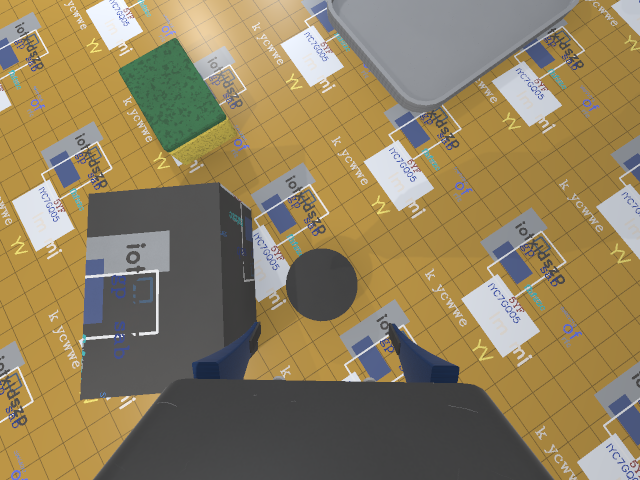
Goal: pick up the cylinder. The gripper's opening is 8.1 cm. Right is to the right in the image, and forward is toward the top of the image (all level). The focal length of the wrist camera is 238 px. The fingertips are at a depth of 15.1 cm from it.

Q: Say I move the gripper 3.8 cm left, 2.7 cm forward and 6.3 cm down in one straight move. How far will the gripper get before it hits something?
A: About 4.0 cm
